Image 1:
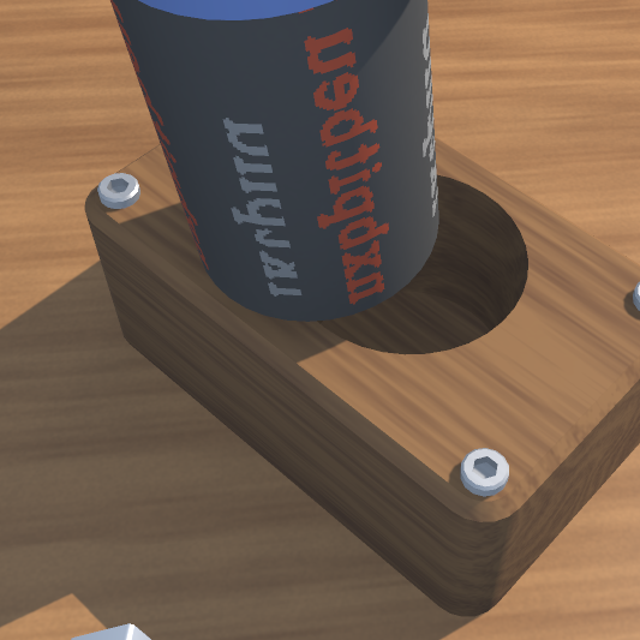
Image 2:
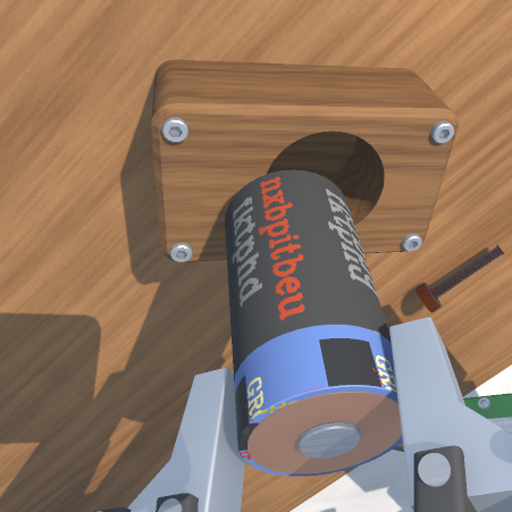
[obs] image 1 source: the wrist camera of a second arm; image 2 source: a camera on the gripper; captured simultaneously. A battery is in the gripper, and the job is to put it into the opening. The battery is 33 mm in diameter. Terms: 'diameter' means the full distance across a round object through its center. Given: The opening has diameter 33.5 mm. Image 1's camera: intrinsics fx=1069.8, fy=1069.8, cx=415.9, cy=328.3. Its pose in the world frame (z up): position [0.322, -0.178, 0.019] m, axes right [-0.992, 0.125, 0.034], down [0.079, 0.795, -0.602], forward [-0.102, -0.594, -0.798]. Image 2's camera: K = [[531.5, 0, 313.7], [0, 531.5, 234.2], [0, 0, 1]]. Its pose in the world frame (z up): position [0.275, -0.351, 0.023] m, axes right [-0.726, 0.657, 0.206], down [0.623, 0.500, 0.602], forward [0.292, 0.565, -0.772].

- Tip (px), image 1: (318,224)
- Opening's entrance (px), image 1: (408,256)
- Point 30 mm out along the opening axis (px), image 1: (415,88)
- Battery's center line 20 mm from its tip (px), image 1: (297,117)
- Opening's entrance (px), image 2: (324,188)
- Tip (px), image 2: (287,219)
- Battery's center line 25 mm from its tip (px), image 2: (300,290)
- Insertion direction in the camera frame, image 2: [-0.21, -0.60, 0.77]
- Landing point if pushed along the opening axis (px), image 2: (284,210)
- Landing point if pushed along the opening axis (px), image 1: (319,245)
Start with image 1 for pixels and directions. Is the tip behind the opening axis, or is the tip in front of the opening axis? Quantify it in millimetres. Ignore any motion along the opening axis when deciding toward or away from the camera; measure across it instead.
2.1 mm behind
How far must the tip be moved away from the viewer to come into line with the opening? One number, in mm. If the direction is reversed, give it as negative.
-2.1
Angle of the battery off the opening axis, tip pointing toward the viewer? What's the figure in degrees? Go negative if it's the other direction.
-2
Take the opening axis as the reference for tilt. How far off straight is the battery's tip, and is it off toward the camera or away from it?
2°, away from the camera
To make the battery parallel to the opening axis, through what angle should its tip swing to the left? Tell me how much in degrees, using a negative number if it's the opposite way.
+5
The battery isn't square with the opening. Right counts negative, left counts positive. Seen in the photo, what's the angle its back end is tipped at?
5°
